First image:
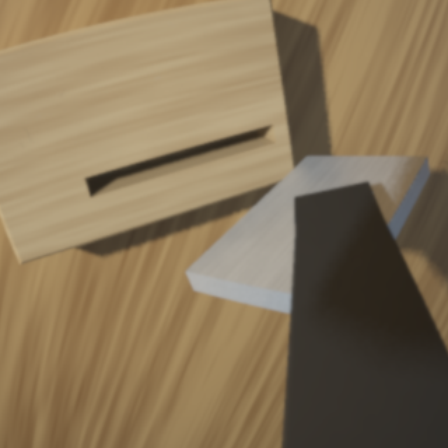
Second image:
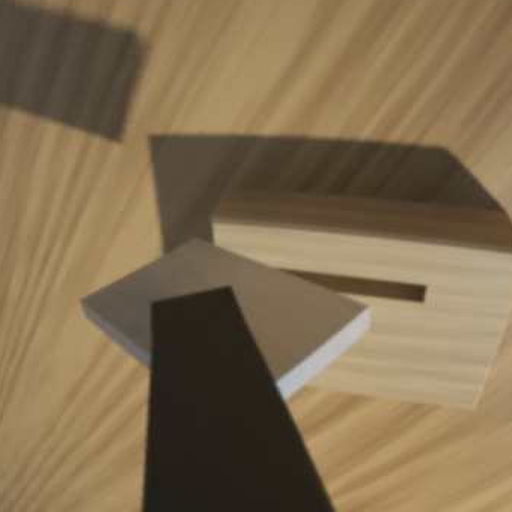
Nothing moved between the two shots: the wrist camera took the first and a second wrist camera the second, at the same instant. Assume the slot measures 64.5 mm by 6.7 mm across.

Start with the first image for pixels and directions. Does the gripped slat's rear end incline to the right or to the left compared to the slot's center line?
right
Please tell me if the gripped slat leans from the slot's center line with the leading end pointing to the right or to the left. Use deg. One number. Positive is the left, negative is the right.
30.3
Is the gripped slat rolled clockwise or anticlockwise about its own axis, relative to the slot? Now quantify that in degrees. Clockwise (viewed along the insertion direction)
anticlockwise, 6.3°
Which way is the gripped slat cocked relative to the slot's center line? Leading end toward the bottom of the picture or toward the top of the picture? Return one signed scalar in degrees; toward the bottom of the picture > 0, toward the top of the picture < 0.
9.4
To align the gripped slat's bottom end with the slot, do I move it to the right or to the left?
left
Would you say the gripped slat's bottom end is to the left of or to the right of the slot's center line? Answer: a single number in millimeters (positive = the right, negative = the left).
15.5
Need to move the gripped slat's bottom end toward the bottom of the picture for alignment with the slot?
no
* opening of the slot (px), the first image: [184, 159]
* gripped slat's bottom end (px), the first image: [258, 213]
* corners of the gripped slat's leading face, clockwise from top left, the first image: [184, 271], [306, 156], [310, 172], [193, 290]
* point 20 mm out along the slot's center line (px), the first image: [201, 177]
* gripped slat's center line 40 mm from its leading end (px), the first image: [387, 223]
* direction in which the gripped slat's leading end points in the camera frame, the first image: [-0.82, -0.01, 0.57]
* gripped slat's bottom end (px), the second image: [271, 275]
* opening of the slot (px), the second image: [327, 282]
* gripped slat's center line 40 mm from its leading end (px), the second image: [149, 351]
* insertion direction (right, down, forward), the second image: [0.44, -0.50, 0.75]
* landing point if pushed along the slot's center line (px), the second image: [287, 237]
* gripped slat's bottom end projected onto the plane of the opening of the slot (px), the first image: [231, 188]
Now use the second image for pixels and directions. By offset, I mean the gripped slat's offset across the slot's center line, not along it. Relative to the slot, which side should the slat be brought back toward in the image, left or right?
Right
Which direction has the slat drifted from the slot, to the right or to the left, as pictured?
It has drifted to the left.
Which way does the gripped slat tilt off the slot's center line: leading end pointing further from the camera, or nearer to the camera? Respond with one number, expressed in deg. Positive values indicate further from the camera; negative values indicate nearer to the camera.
-12.8
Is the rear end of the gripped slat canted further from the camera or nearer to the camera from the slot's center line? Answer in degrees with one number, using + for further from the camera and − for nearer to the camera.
12.8
